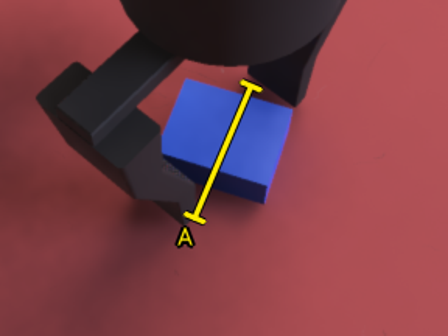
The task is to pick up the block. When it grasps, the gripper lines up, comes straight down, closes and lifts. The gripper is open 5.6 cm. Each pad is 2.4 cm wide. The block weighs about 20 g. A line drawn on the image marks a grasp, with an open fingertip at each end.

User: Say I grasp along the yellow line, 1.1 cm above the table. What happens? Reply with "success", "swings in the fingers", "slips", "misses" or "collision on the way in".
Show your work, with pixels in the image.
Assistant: Open fingertips: (194, 217) and (251, 86)
Way in: clear.
The fingers overlap it by 0.6 cm from their tips.
Width at the pads: 3.1 cm
Once gripped, the pads press on it head-on.
Weight: about 20 g
Center of mass: (224, 141), 0.1 cm horizontally from the middle of where it's gripped
The pads can hold that.
Answer: success
